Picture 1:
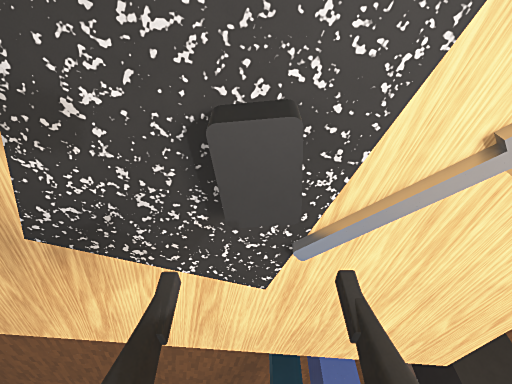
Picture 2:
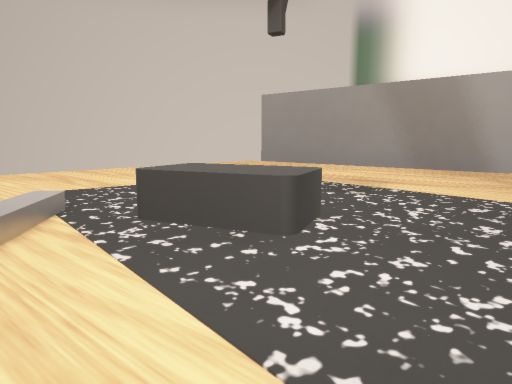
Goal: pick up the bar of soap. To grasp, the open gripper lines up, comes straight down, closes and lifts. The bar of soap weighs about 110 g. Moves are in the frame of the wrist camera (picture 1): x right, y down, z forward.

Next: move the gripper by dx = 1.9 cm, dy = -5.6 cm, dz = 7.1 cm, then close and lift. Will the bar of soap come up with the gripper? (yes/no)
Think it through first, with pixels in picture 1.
Open fingertips: [234, 167] and [333, 166]
Their height above the table: 1.6 cm
Way in: a finger hits the bar of soap at [232, 181].
Answer: no

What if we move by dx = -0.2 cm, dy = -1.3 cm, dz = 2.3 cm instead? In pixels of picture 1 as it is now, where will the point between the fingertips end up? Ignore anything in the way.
[253, 238]

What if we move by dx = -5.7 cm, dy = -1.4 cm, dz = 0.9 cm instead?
[140, 242]
